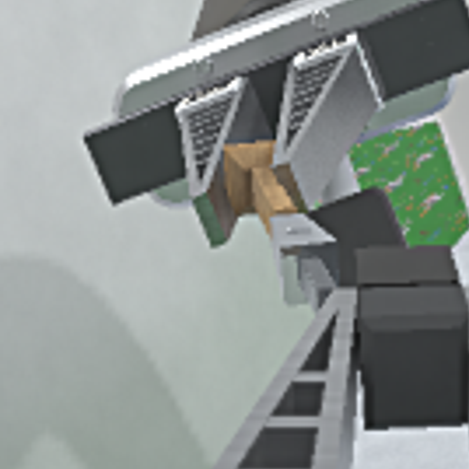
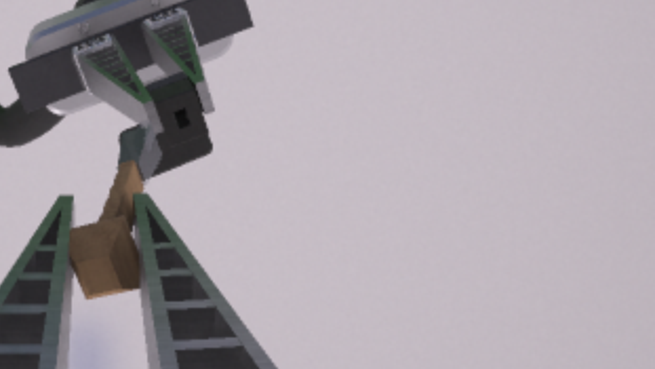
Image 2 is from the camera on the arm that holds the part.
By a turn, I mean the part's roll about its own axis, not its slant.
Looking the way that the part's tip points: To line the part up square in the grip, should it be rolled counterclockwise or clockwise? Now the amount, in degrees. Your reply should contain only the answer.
19° clockwise
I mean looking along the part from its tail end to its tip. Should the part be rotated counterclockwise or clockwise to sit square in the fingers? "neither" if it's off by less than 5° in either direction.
Clockwise
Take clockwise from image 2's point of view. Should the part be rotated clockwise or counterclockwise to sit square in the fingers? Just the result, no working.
Clockwise
